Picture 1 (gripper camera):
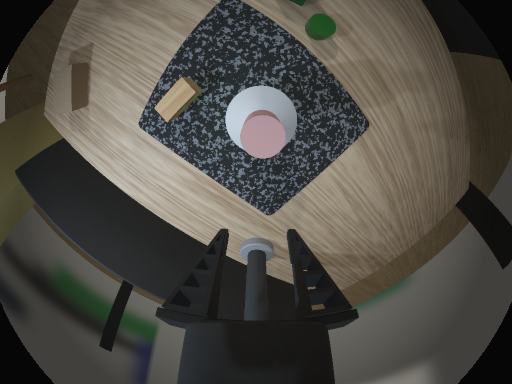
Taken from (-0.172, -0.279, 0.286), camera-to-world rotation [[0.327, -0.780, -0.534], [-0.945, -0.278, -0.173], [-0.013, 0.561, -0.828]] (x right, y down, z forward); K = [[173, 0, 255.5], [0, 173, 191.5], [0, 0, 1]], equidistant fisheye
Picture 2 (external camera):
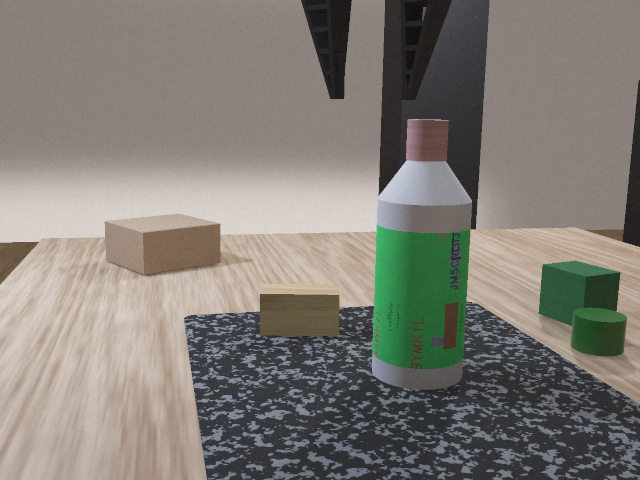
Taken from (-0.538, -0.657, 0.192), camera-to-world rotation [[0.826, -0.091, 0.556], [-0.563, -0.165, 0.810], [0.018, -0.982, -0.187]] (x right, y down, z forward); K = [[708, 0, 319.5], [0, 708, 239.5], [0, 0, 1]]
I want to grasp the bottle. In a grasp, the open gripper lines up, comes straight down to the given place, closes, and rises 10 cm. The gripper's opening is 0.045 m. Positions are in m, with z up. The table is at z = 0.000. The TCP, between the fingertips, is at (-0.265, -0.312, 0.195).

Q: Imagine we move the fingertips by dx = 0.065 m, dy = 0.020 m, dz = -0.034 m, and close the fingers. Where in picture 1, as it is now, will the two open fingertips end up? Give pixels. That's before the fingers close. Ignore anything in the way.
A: (230, 130) and (292, 130)

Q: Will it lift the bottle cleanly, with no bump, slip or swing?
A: Yes

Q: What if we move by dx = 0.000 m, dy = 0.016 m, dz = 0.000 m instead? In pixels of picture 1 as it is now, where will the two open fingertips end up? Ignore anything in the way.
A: (208, 226) and (267, 227)

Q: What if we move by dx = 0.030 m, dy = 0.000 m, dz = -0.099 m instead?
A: (247, 150) and (286, 151)
